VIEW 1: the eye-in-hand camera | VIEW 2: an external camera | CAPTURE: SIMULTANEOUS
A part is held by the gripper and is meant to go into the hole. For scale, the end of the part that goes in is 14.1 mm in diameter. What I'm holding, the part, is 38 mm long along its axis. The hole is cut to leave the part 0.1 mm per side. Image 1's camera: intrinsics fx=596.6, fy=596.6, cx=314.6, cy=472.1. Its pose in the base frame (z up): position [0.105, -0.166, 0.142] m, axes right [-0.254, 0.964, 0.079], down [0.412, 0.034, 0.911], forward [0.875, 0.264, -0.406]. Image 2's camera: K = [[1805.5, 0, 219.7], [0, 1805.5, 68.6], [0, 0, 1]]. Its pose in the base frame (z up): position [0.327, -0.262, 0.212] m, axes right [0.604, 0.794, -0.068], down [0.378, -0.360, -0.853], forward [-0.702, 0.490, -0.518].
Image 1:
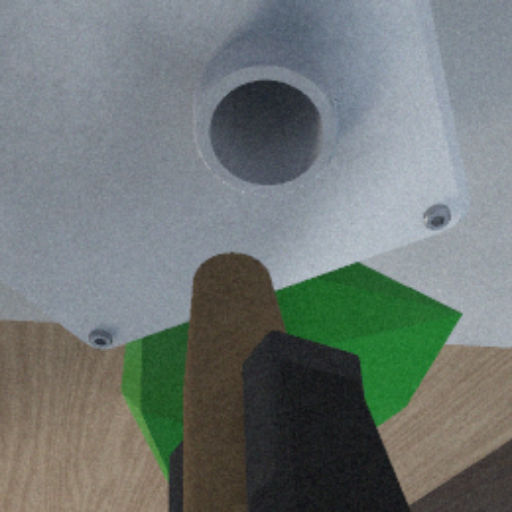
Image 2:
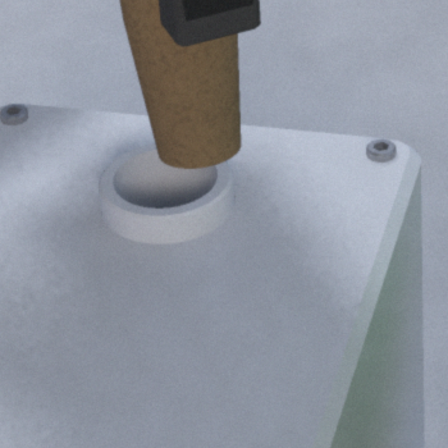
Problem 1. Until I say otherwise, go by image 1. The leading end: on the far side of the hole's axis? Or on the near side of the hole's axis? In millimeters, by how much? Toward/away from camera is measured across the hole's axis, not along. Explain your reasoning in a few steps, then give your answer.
Image 1: leading end at [232, 284], hole at [267, 137]
Image 2: leading end at [199, 149], hole at [165, 177]
Let g be the gap along the axis, d the offset away from image 1's camera, and s the offset to the right in image 1
s ≈ -5.4 mm
In image 1 it looks 17.2 mm out along the axis: 0.6 g + 0.8 d + 0.04 s = 17.2
In image 2 it looks 3.1 mm out along the axis: 0.82 g - 0.41 d + 0.39 s = 3.1
Solving: g = 12.5 mm, d = 12.4 mm
Answer: 12.4 mm to the far side
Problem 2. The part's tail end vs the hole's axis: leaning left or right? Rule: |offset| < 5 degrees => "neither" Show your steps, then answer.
Leading end at [232, 284]
10 mm back along its center line: [237, 339]
If it were straight, that would be at [234, 345]
The difference has a component of 4.1 px right
At about 7.87 px/mm, that's 4.1 / 7.87 = 0.5 mm
Its tail end leans asin(0.5 / 10) = 3° that way, so its leading end points left
Answer: neither
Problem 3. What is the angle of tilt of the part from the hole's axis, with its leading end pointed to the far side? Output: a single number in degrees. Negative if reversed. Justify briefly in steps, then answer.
Leading end at [232, 284]
10 mm back along its center line: [237, 339]
If it were straight, that would be at [234, 345]
The difference has a component of 5.7 px to the near side
At about 4.78 px/mm, that's 5.7 / 4.78 = 1.2 mm
Its tail end leans asin(1.2 / 10) = 7° that way, so its leading end points to the far side
Answer: 7
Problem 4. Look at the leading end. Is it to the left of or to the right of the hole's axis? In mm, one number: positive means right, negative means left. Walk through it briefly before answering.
Leading end at [232, 284], hole at [267, 137]
Gap along the axis ≈ 12.5 mm
Pushed straight in, it lands at [230, 216]
Its miss has a component of 40.1 px left
Scale that way ≈ 7.44 px/mm
Offset = 40.1 / 7.44 = 5.4 mm
Answer: -5.4
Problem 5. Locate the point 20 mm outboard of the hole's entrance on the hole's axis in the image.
[275, 258]
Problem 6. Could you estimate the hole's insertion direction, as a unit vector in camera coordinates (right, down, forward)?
[-0.08, -0.91, 0.41]
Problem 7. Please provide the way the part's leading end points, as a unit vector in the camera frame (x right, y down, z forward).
[-0.14, -0.85, 0.51]
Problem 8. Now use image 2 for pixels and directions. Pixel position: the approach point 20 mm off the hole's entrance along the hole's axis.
[152, 51]
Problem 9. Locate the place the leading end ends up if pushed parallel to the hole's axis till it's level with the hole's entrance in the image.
[206, 229]
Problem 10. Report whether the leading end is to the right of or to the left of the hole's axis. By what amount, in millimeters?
4.9 mm right
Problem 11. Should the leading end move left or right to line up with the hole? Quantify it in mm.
4.9 mm left
